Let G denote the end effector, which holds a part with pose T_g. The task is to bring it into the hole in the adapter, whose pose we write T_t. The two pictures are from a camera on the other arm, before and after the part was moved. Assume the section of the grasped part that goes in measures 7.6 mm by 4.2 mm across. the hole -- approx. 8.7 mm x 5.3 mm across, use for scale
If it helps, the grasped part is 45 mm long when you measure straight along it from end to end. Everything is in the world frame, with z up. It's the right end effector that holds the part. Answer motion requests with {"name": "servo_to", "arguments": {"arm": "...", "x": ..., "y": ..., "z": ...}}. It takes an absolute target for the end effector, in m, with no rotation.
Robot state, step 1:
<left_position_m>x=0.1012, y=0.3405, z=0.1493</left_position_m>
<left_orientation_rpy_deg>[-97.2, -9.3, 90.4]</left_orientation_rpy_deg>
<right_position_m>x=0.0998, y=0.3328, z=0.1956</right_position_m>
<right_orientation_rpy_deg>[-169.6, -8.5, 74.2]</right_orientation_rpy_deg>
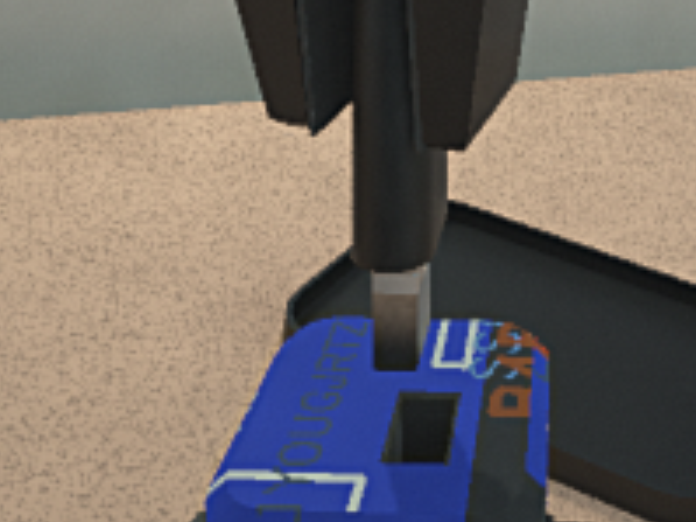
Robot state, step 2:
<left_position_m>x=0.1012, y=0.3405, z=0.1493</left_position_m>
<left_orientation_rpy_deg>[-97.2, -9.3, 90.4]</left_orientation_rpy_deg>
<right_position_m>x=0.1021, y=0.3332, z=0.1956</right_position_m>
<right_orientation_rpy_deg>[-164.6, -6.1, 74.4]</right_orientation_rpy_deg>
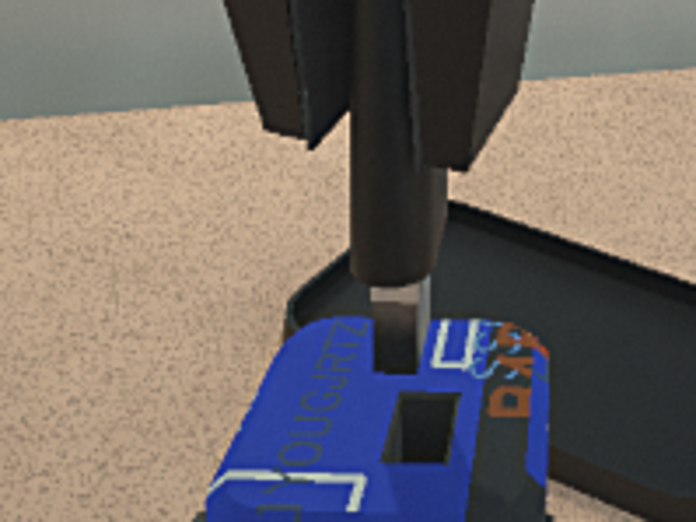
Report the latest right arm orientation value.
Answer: [-164.6, -6.1, 74.4]
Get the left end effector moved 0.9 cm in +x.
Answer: {"name": "servo_to", "arguments": {"arm": "left", "x": 0.1102, "y": 0.3405, "z": 0.1493}}
